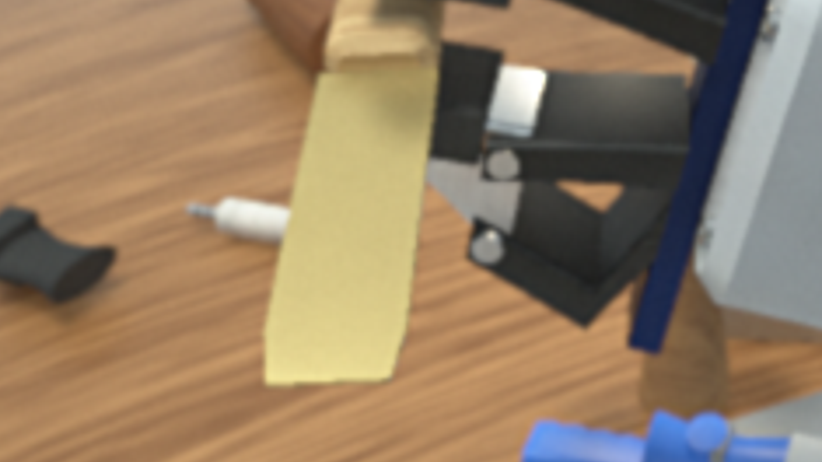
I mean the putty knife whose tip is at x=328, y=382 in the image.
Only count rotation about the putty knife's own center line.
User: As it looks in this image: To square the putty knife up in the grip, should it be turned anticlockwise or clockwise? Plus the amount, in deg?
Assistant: Clockwise, 12.0°
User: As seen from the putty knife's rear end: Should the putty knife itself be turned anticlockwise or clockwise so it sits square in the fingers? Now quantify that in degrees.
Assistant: Anticlockwise, 12.0°
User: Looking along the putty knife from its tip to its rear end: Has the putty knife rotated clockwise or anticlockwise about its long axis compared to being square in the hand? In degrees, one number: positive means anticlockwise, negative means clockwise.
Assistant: 12.0
